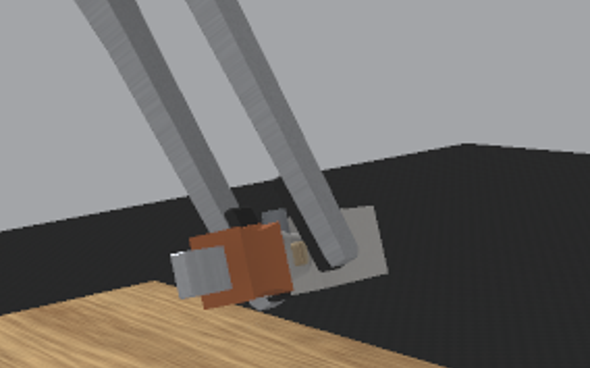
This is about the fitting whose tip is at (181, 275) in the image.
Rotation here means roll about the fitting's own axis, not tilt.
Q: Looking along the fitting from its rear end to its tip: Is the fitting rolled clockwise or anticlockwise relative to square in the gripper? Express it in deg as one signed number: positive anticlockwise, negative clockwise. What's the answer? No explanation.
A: 18
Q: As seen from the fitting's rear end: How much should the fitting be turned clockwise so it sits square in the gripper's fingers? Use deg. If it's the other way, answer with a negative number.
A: 18
